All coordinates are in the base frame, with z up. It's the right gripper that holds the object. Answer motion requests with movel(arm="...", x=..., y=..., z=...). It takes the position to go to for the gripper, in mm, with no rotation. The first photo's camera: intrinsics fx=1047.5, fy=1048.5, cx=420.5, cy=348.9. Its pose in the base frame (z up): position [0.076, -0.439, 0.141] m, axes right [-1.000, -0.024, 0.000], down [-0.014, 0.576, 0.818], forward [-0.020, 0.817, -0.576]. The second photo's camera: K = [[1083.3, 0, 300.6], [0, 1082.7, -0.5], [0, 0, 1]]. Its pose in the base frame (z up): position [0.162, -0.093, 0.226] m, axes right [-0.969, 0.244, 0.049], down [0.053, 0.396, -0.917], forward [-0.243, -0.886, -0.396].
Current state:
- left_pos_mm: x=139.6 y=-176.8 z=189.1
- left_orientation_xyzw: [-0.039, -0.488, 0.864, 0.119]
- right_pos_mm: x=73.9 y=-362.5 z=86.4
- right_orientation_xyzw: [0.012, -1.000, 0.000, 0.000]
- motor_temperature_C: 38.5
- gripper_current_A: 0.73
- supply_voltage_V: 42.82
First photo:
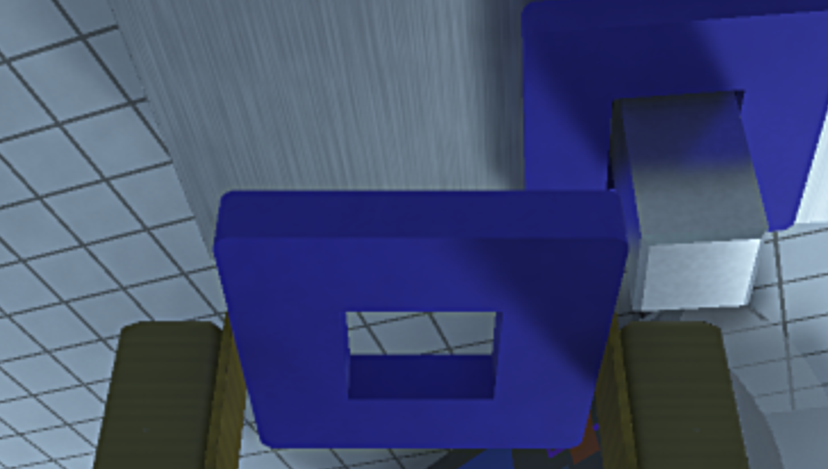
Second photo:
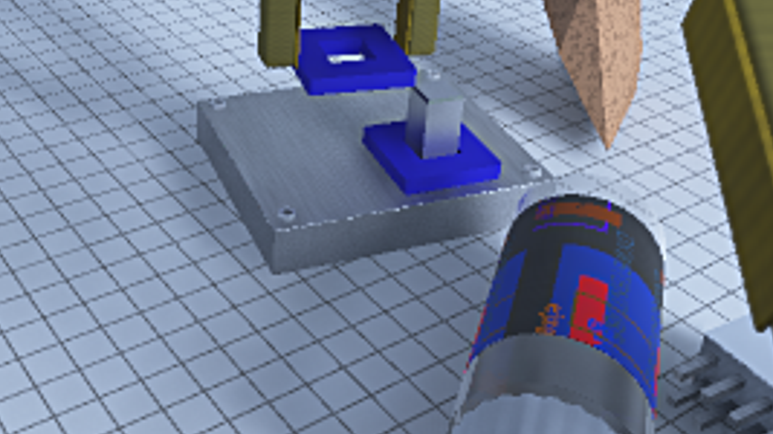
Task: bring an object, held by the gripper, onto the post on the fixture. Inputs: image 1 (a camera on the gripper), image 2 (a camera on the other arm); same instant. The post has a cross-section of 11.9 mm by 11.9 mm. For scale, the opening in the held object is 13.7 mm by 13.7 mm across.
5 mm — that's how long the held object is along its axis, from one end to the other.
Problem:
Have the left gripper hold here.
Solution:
movel(arm="left", x=139.6, y=-176.8, z=189.1)
